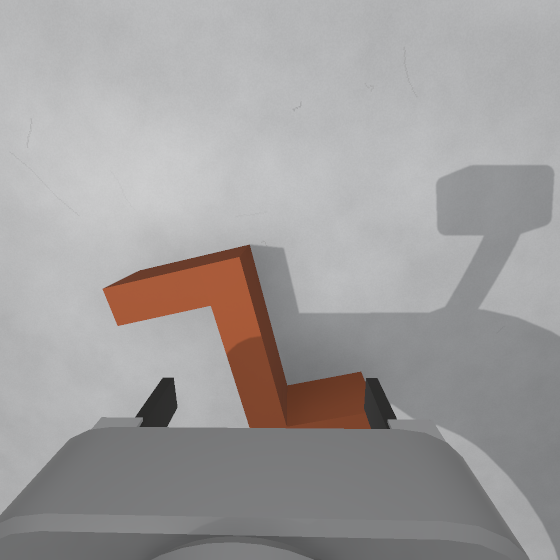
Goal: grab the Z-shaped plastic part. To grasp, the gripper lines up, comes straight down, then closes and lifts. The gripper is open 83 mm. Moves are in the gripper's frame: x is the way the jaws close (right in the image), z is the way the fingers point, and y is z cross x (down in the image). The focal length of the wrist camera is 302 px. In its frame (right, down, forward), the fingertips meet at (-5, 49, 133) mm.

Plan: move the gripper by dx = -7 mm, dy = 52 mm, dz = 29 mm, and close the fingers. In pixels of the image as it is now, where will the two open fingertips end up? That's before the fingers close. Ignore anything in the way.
(191, 437) and (334, 438)

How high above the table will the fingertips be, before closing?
19 mm

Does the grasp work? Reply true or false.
false
